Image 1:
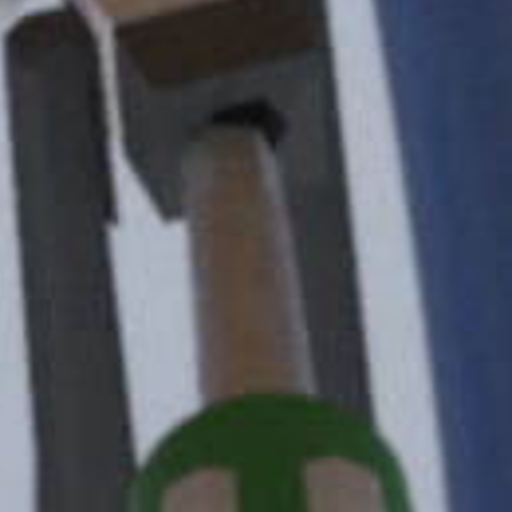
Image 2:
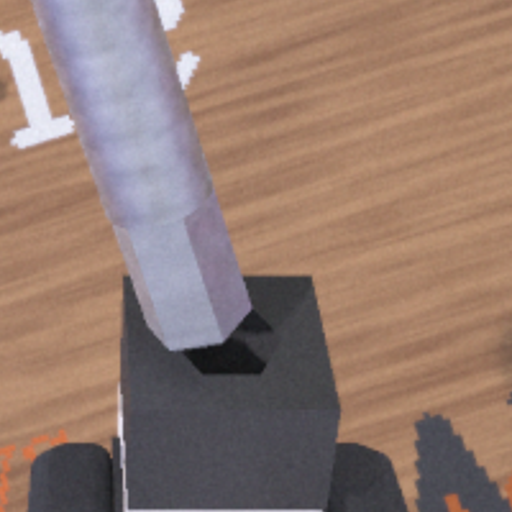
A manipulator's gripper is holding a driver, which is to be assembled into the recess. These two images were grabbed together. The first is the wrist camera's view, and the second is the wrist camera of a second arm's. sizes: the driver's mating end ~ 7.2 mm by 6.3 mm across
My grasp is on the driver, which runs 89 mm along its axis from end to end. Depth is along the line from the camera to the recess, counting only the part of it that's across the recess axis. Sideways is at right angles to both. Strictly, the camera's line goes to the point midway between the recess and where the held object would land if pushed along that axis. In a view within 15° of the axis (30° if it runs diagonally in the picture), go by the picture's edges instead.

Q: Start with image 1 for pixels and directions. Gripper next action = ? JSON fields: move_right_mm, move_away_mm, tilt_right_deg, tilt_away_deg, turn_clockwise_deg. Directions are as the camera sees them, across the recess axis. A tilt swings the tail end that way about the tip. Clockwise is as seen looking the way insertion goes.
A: {"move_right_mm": 1.8, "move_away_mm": 0.4, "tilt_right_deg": 12, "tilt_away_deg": 17, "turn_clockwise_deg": -8}
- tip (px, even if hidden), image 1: [229, 161]
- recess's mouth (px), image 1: [242, 137]
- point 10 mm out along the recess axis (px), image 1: [294, 213]
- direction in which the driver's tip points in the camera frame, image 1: [-0.01, -0.39, 0.92]
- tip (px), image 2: [201, 322]
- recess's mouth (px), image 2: [226, 338]
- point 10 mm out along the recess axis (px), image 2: [236, 225]
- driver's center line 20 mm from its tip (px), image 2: [113, 62]
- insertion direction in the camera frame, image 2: [0.00, 0.86, 0.52]
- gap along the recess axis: 1.9 mm
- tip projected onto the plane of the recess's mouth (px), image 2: [199, 342]
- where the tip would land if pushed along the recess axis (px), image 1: [220, 148]
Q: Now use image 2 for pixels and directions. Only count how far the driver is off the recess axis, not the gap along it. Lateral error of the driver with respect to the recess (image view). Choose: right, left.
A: Left
